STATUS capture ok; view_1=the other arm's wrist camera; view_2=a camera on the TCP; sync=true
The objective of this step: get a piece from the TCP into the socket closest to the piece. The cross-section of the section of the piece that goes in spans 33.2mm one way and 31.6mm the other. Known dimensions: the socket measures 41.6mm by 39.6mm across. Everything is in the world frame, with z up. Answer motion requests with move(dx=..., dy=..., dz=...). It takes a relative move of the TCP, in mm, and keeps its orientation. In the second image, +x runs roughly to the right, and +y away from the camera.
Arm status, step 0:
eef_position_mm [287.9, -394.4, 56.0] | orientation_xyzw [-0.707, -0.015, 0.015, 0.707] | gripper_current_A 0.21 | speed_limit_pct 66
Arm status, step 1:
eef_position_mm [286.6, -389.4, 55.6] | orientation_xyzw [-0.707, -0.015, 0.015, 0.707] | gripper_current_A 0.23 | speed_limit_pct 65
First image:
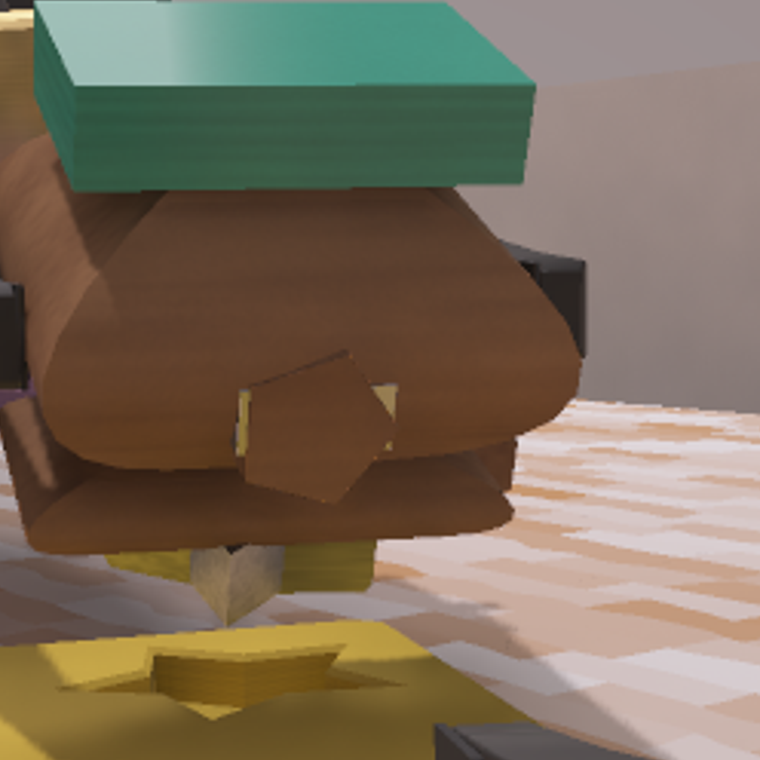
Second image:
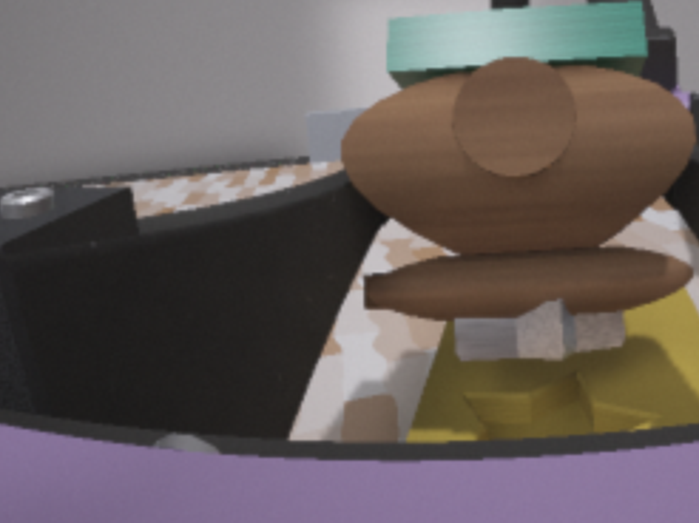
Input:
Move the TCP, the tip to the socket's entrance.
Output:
move(dx=1.1, dy=-2.5, dz=-15.2)
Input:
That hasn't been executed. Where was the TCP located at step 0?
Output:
[287.9, -394.4, 56.0]
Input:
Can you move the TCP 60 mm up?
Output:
move(dx=0.0, dy=0.0, dz=60.0)
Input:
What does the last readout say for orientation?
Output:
[-0.707, -0.015, 0.015, 0.707]
